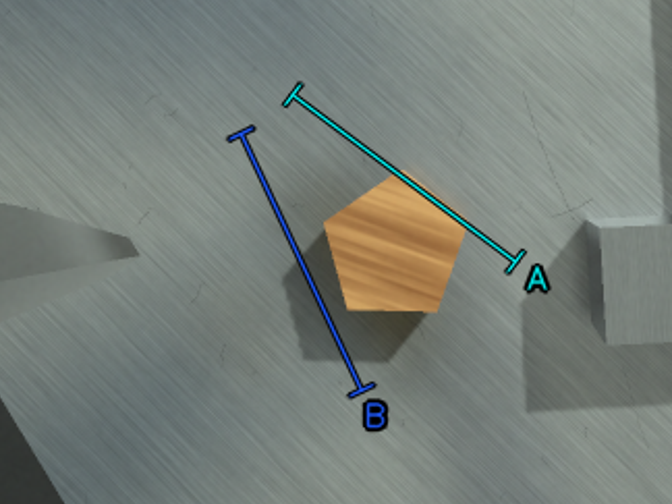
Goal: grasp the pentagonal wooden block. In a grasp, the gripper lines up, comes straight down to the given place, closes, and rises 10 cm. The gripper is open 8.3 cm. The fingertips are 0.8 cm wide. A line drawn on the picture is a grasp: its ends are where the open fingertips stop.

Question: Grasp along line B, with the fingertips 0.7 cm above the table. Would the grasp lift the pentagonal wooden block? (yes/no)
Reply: no
